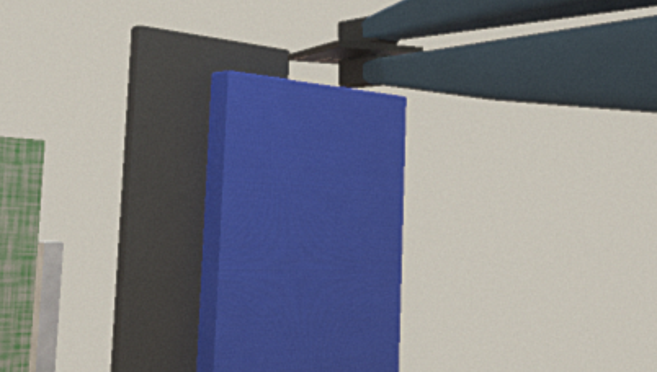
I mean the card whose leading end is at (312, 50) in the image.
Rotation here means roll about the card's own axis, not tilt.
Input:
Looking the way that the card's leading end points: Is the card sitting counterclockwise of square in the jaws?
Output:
no
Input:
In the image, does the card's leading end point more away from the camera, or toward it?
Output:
toward
